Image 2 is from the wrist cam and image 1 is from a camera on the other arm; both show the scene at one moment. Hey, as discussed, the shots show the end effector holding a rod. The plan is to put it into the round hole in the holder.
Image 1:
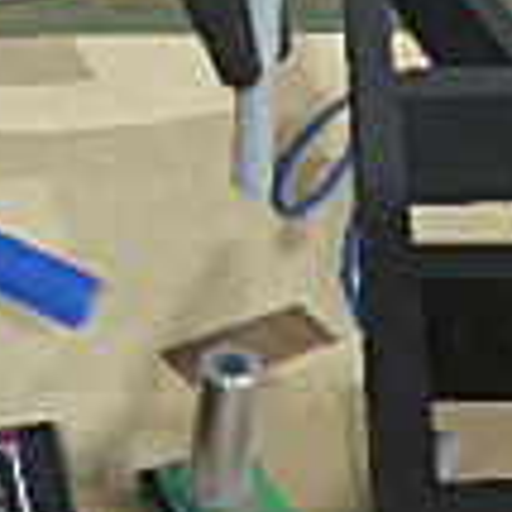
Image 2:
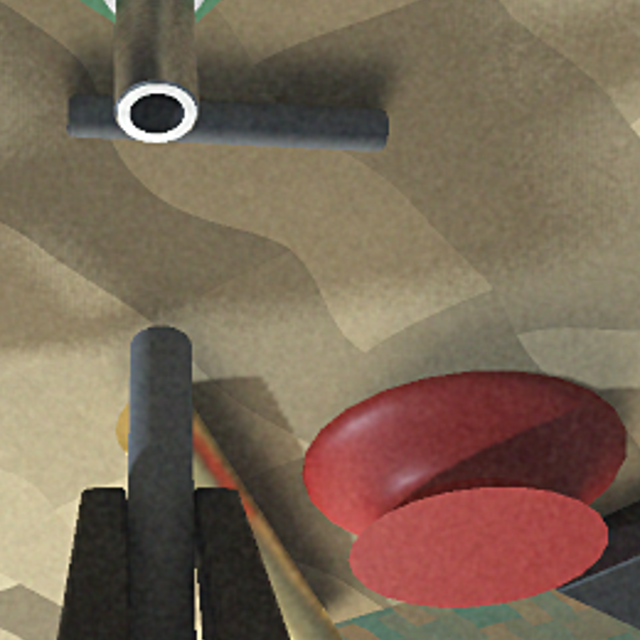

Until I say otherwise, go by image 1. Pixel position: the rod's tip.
(252, 187)

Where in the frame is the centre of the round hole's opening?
(230, 363)

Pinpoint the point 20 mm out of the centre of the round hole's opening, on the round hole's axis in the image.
(240, 266)

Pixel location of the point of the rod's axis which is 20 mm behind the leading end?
(256, 78)

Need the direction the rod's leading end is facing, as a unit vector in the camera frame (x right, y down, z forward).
[-0.05, 0.93, 0.36]

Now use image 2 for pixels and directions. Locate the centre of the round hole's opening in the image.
(156, 113)

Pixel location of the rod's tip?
(161, 341)

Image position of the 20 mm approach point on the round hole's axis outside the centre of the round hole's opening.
(159, 232)

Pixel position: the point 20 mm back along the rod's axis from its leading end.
(160, 491)

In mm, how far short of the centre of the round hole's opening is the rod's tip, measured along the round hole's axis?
35.6 mm

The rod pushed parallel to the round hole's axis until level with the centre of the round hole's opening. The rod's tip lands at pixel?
(156, 117)

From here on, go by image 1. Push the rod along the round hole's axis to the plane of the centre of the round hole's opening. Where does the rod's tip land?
(233, 364)

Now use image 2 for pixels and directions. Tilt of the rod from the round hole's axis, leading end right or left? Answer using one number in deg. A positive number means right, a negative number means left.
0.9

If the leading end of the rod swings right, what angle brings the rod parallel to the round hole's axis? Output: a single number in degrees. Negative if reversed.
-0.9

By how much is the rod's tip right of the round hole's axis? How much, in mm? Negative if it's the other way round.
0.0

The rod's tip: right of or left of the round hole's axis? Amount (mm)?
0.0 mm

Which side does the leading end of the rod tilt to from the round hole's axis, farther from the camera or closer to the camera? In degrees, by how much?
3.2° farther

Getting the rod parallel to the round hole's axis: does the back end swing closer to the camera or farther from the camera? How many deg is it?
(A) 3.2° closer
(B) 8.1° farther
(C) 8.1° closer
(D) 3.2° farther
D
